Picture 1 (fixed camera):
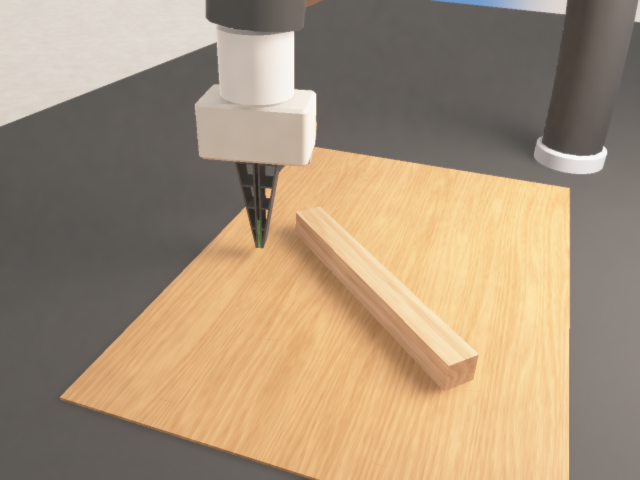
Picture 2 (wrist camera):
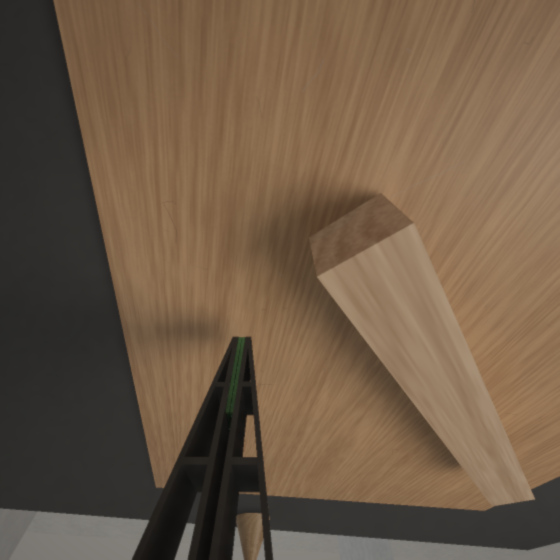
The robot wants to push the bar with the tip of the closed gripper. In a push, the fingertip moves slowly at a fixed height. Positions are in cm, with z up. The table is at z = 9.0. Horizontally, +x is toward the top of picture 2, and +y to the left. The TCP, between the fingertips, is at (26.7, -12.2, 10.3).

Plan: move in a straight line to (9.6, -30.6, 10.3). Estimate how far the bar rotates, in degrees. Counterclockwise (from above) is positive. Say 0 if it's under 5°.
0

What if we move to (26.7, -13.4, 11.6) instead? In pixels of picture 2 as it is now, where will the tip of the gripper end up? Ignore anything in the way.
(268, 377)

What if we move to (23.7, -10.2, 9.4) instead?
(211, 374)

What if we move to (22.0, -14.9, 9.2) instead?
(300, 391)

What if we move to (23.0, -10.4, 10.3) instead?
(214, 398)

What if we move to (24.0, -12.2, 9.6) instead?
(249, 373)
